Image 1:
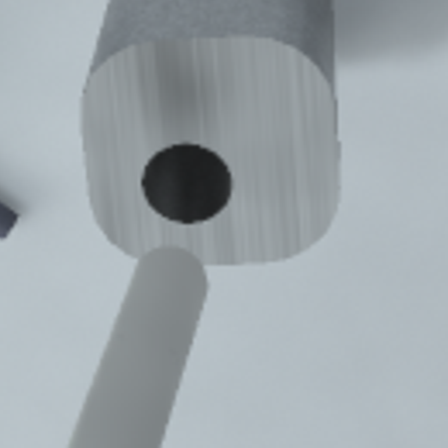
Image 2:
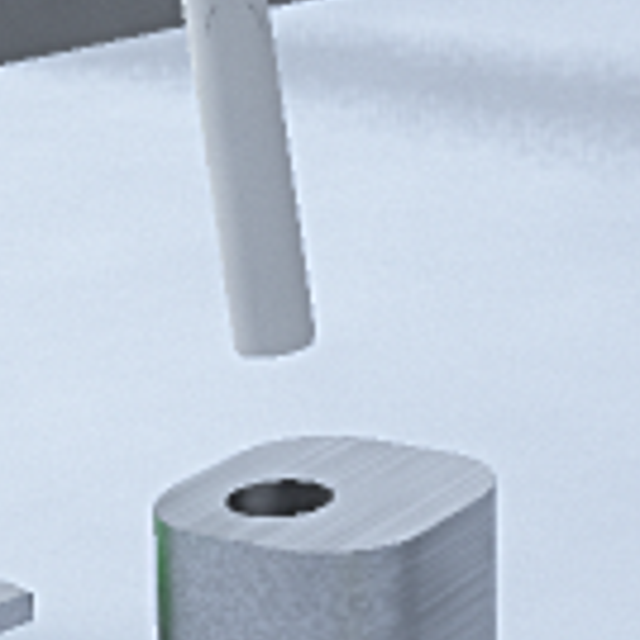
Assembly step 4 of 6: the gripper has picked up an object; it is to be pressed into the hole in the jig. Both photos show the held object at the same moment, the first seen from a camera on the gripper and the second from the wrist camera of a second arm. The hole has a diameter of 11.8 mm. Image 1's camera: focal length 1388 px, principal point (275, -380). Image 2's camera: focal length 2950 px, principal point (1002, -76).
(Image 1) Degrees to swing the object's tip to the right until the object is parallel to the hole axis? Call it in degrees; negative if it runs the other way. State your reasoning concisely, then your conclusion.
Tip at (172, 275)
20 mm back along its center line: (127, 408)
If it were straight, that would be at (154, 408)
The difference has a component of 27.3 px to the left
At about 9.7 px/mm, that's 27.3 / 9.7 = 2.8 mm
Its back end leans asin(2.8 / 20) = 8° that way, so its tip points to the right
So: -8
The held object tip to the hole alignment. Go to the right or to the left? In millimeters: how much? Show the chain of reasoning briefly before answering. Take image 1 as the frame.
Tip at (172, 275), hole at (187, 183)
Gap along the axis ≈ 17.3 mm
Pushed straight in, it lands at (185, 183)
Its miss has a component of 1.8 px to the left
Scale that way ≈ 7.74 px/mm
Offset = 1.8 / 7.74 = 0.2 mm
So: Right, 0.2 mm
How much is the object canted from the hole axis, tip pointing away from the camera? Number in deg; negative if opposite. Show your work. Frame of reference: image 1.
If it were straight, the object would be seen about 39° from end-on
It's seen about 41° from end-on
Its back end leans 41 - 39 = 2° further from the camera, so its tip points nearer to the camera
So: -2
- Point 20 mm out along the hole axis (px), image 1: (172, 292)
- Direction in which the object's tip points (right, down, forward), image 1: [0.16, -0.24, 0.96]
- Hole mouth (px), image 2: (279, 498)
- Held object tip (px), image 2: (276, 348)
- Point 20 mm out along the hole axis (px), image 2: (276, 325)
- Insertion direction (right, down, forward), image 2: [-0.02, 0.99, 0.17]
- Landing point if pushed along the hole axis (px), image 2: (278, 497)
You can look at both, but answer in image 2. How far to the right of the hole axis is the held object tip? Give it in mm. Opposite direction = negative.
-0.1
